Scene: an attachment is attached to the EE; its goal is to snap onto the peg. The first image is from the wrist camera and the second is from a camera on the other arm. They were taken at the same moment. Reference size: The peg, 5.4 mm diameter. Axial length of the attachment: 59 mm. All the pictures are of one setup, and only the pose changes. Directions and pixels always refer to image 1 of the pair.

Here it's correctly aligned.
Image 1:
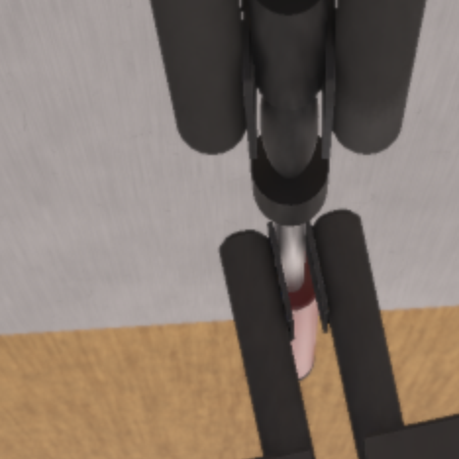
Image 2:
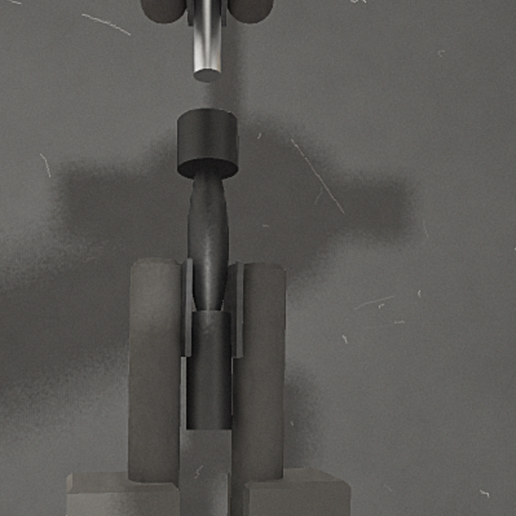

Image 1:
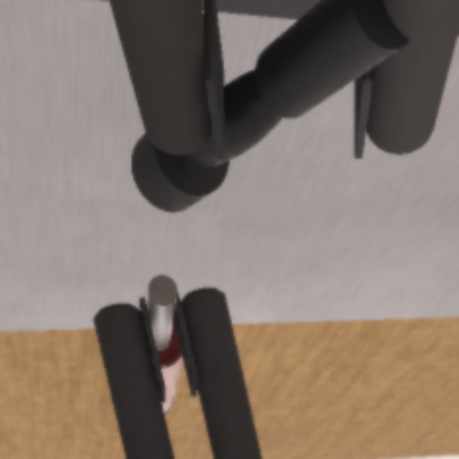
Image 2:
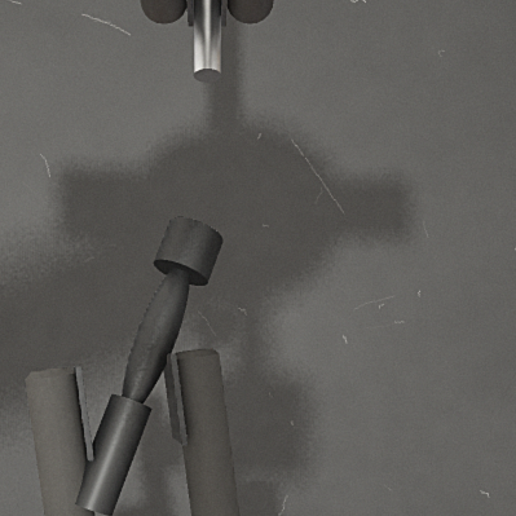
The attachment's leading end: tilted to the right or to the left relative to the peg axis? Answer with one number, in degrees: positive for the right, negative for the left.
-21
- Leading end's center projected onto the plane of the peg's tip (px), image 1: (162, 228)

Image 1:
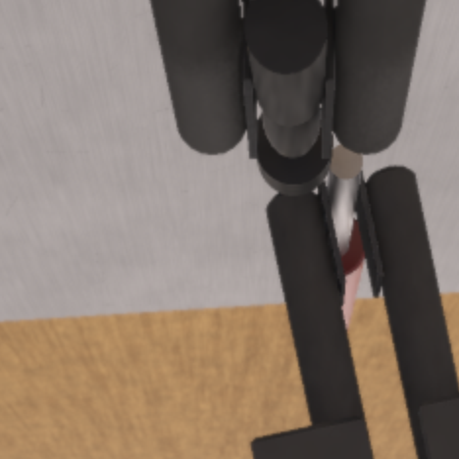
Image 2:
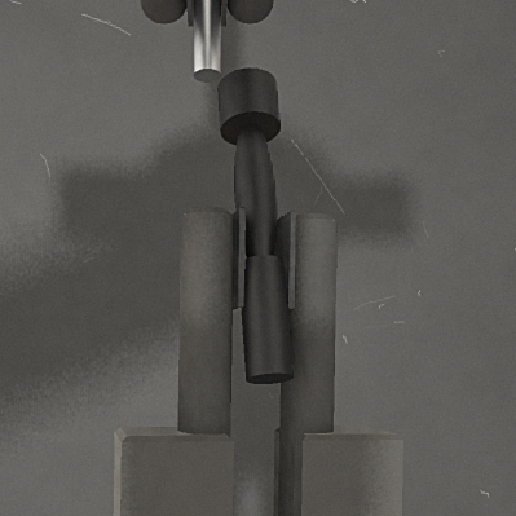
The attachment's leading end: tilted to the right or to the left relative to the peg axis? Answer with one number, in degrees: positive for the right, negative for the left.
0
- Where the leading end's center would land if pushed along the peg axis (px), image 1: (294, 157)

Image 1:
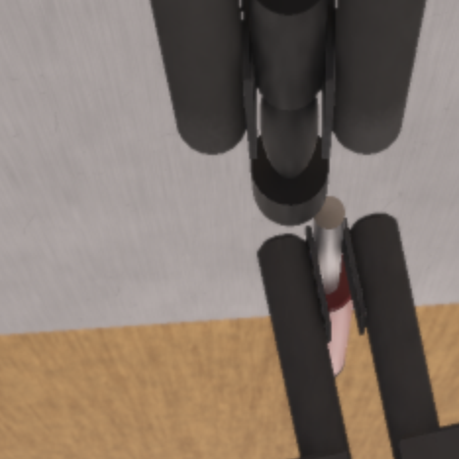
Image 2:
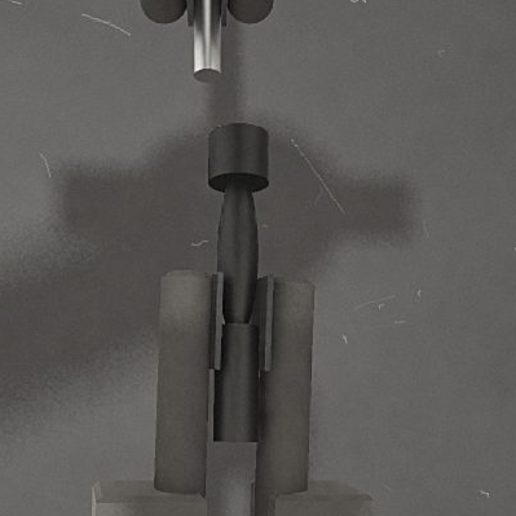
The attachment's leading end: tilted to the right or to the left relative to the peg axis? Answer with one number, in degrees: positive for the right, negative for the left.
-1
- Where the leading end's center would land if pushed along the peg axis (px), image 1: (291, 212)

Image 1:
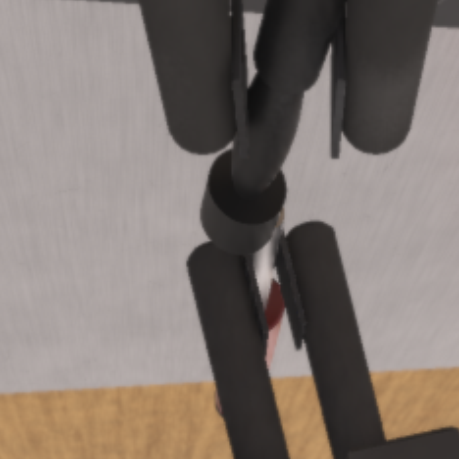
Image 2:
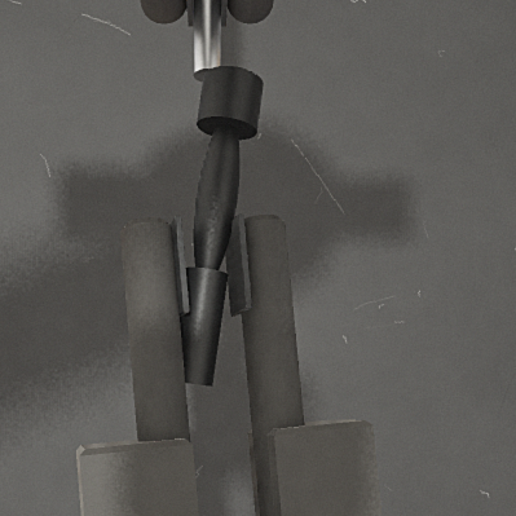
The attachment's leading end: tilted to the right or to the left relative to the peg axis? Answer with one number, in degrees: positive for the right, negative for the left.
-6
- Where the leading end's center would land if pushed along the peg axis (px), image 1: (237, 221)

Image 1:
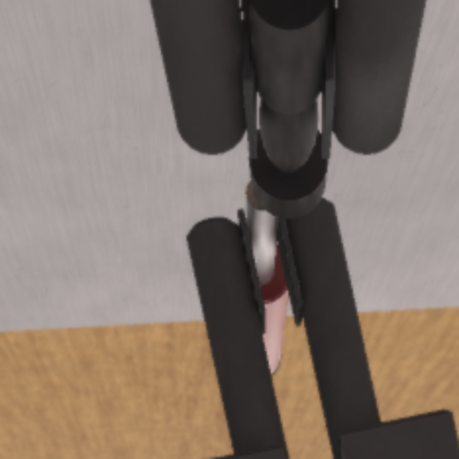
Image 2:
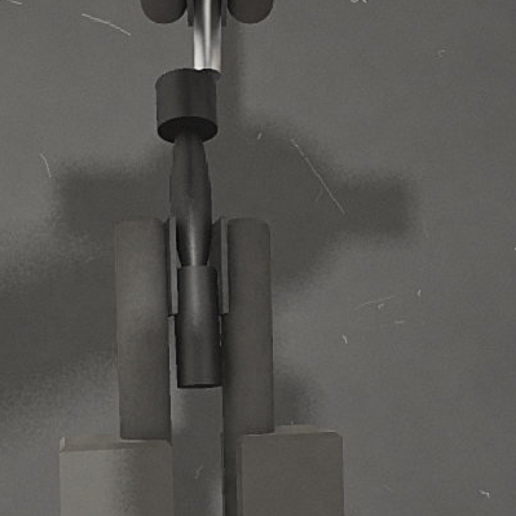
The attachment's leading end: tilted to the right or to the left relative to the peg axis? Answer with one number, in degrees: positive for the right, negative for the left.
2
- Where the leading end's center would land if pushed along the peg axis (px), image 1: (288, 182)
